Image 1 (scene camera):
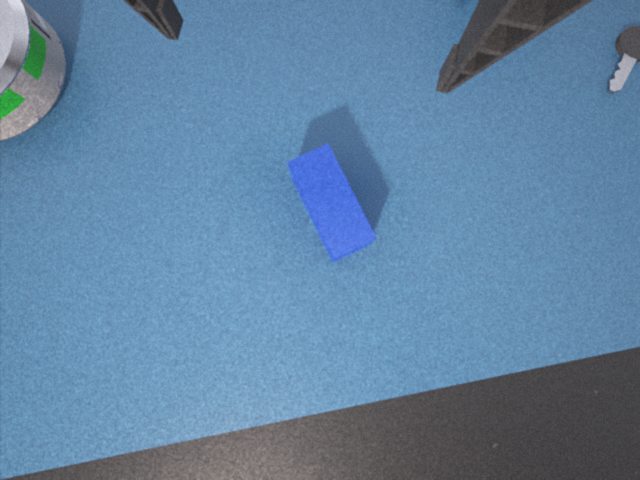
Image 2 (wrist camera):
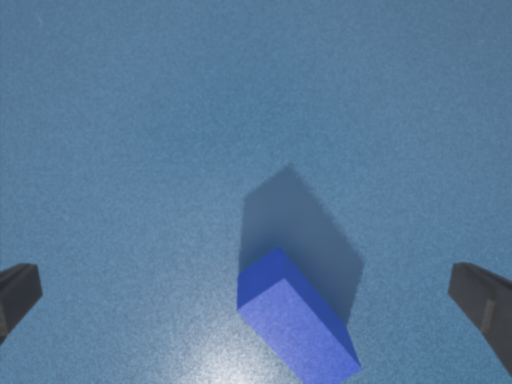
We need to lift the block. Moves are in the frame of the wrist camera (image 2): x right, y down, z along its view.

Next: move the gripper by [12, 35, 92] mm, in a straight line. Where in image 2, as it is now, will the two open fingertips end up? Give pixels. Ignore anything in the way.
[167, 308] and [383, 307]

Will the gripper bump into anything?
Yes.

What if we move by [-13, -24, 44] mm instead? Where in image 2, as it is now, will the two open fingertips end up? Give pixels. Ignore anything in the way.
[71, 189] and [357, 189]

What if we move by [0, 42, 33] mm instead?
[93, 380] and [403, 378]

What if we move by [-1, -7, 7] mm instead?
[49, 247] and [432, 246]
